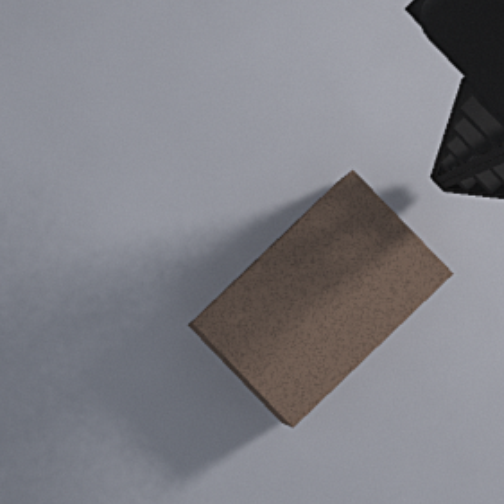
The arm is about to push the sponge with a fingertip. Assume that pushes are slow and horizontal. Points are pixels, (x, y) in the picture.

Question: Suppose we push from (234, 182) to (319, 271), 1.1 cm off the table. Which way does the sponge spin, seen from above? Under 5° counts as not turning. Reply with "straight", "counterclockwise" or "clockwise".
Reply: clockwise
